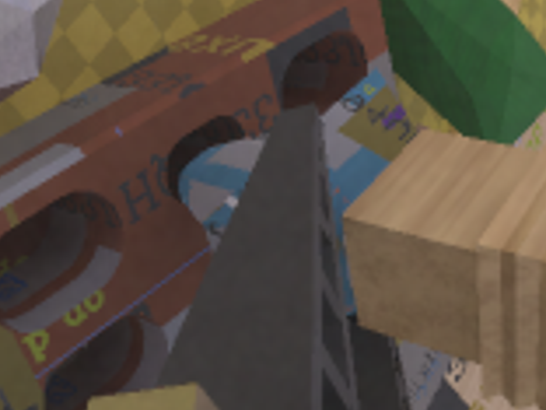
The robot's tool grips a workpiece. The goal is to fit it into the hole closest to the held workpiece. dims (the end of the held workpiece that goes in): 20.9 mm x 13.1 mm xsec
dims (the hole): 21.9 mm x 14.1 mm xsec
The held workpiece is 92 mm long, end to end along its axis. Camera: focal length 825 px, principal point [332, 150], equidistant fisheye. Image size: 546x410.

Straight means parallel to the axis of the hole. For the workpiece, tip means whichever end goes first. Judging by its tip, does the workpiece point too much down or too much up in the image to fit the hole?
up
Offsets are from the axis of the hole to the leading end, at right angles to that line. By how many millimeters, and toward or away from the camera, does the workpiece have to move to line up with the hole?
1 mm away from the camera.
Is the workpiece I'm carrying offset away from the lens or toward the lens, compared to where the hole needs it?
It's offset toward the lens.
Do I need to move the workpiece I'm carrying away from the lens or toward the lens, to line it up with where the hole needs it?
I need to move it away from the lens.
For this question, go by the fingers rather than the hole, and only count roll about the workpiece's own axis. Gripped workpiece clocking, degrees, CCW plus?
-12.4°
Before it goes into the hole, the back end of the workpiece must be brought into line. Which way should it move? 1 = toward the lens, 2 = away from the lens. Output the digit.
1
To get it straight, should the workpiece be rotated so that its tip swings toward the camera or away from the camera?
Away from the camera
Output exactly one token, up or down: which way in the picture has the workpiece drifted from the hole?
down
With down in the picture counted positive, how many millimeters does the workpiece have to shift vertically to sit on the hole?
-3 mm
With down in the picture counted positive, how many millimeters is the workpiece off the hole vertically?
3 mm
